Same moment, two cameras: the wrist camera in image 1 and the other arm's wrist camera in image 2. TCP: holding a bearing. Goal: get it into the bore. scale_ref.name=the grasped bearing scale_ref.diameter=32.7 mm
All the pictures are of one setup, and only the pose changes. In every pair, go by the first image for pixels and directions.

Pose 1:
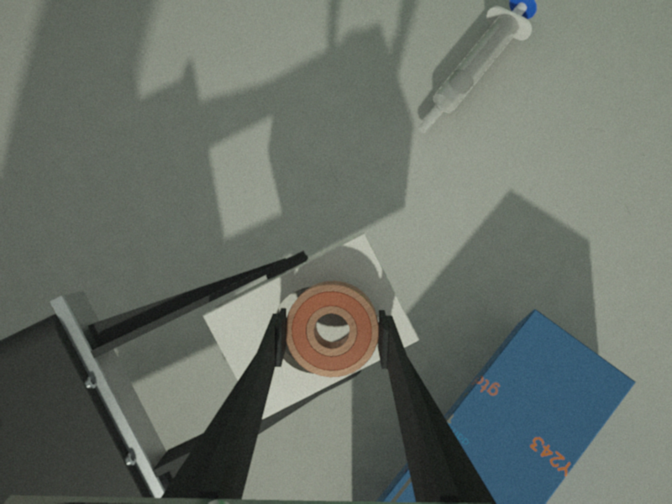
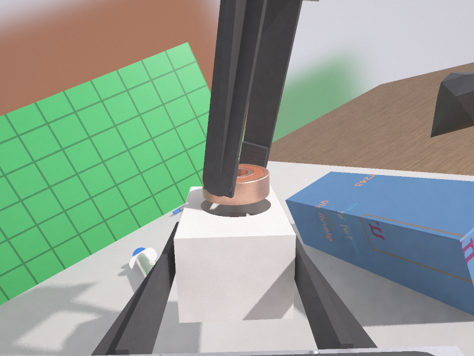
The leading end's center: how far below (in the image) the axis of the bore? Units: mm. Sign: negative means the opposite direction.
-2.8
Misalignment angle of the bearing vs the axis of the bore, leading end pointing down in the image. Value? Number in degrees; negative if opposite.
0
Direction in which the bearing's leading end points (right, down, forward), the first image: [0.06, -0.05, 1.00]

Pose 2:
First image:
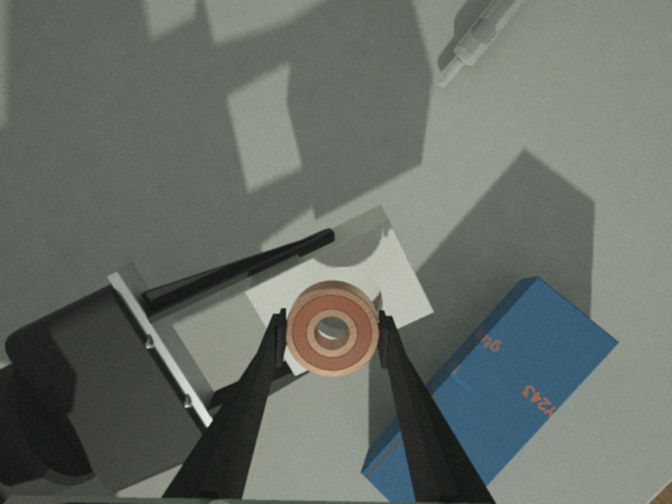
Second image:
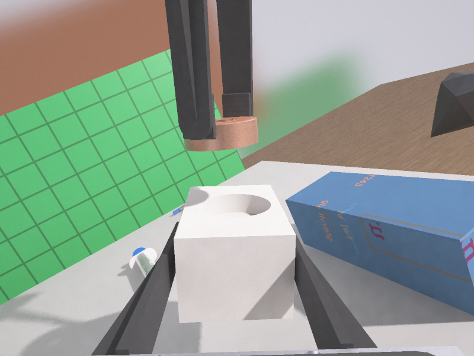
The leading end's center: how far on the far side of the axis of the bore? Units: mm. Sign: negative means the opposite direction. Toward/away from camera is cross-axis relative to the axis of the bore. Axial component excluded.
-4.3
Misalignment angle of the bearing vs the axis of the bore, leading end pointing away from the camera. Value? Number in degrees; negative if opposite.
4
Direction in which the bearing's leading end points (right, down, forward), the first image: [0.04, -0.20, 0.98]

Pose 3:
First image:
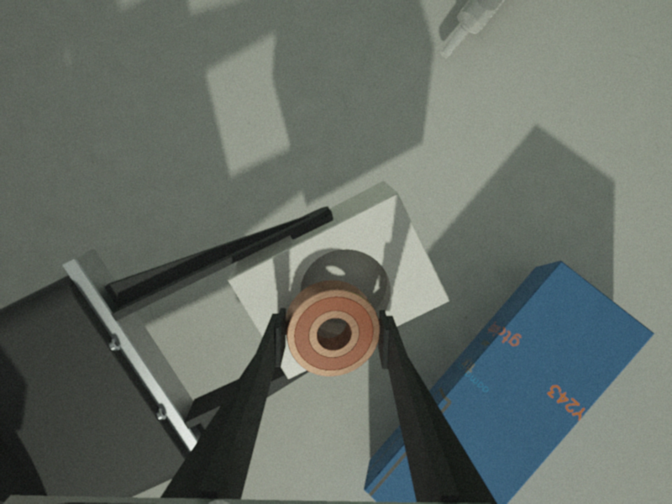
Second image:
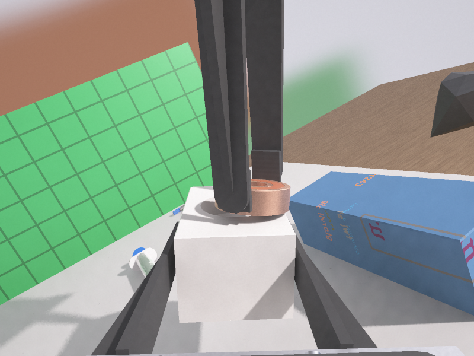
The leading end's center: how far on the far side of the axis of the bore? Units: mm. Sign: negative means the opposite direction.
9.9
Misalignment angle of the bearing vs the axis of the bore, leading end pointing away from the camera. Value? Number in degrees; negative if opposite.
-1
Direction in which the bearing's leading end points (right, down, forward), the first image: [-0.16, -0.26, 0.95]

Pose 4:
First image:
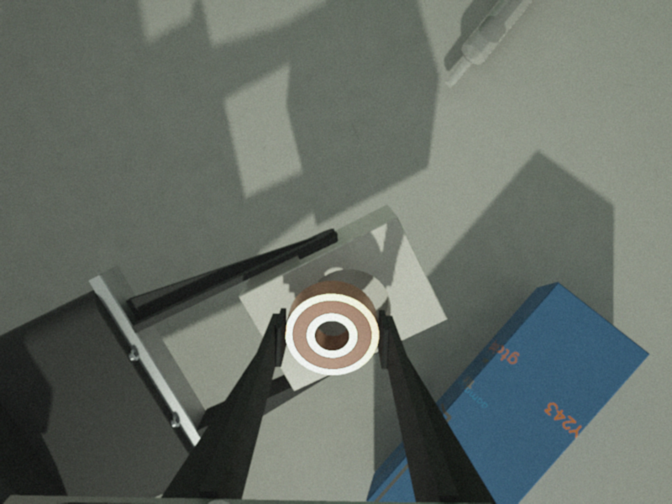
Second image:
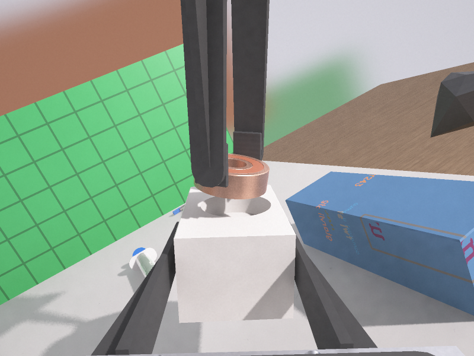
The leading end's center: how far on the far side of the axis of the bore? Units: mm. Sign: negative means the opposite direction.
0.0
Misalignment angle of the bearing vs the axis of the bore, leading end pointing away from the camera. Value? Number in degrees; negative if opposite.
-8
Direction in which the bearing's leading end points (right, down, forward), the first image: [0.02, -0.36, 0.93]

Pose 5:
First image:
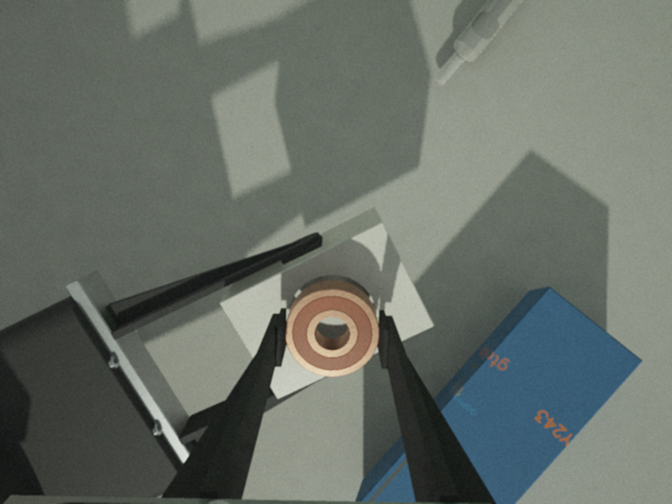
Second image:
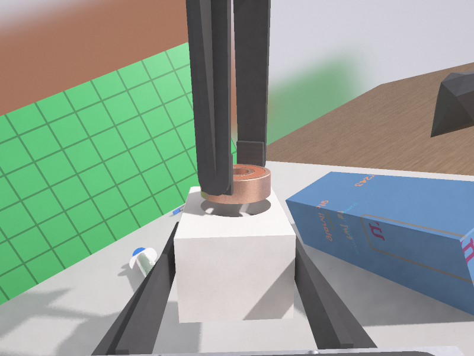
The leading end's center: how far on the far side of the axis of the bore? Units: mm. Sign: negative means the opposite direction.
0.0
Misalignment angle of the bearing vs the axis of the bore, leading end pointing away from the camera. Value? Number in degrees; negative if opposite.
0
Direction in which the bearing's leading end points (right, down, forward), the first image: [0.00, -0.24, 0.97]
